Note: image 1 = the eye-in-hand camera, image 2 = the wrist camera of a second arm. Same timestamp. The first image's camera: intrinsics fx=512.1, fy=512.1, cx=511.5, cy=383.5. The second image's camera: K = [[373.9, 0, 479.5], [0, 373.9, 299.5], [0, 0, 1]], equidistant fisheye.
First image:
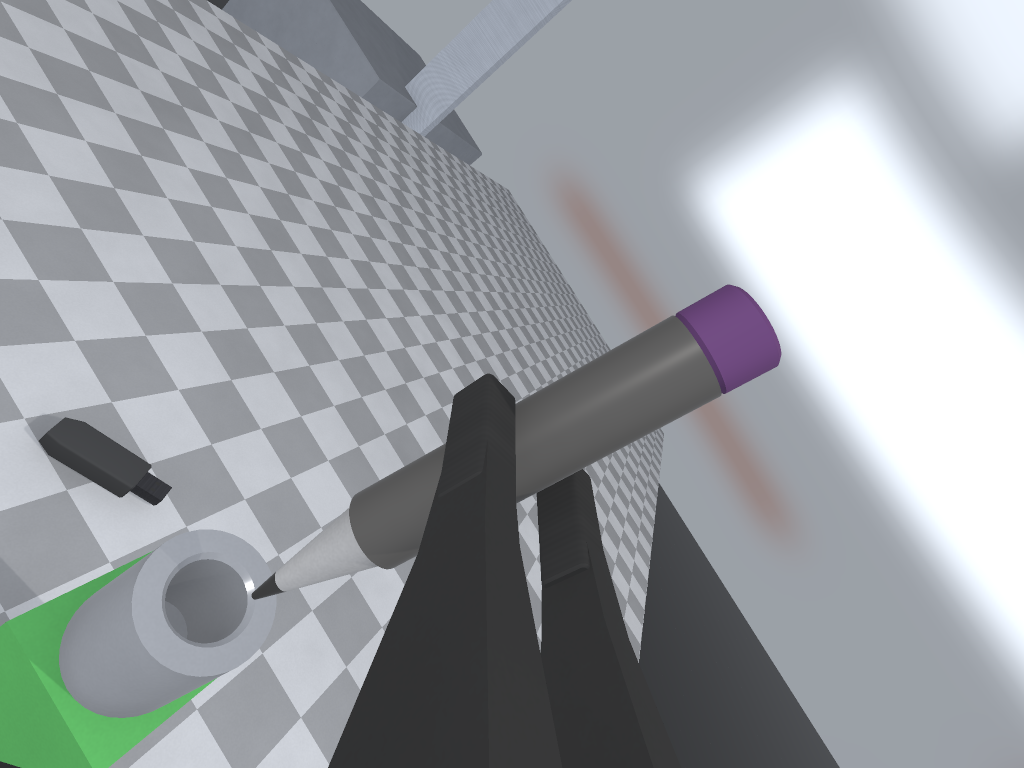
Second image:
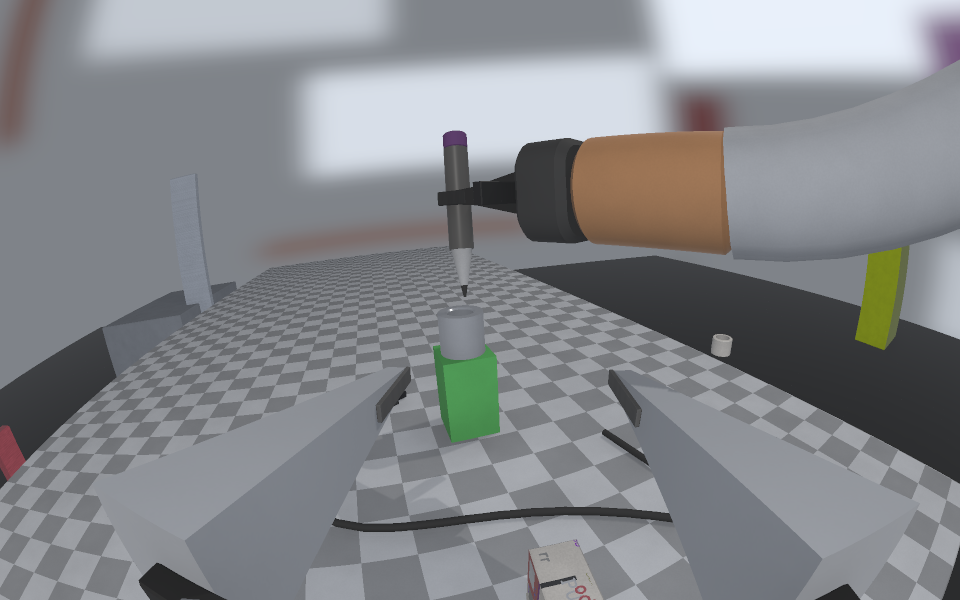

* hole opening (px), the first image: [212, 597]
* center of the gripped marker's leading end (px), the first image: [254, 595]
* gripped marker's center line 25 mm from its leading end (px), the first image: [337, 550]
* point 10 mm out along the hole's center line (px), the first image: [236, 582]
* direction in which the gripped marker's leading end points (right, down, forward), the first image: [-0.86, 0.49, 0.17]
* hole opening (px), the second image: [460, 311]
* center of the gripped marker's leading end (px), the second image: [465, 297]
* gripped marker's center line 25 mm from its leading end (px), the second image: [462, 263]
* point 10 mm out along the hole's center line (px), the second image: [459, 298]
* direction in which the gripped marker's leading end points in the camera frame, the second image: [0.07, 1.00, 0.07]
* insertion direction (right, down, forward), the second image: [0.06, 0.97, 0.26]
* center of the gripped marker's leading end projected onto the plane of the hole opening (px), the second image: [465, 309]
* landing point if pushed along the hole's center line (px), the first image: [229, 611]

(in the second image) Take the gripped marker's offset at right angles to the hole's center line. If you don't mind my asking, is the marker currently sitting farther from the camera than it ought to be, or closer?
farther

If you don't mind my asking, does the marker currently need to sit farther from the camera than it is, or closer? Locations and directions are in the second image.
closer

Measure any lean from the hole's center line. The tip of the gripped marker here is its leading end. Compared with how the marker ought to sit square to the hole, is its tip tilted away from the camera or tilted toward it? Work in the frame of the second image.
Toward it

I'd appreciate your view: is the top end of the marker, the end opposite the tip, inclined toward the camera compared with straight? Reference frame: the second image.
No

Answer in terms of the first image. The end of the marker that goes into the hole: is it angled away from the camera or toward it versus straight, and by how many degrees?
Toward the camera, 11°

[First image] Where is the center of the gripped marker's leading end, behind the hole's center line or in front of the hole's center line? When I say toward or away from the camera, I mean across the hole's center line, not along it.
behind

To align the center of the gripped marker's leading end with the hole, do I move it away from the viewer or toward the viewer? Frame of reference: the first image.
toward
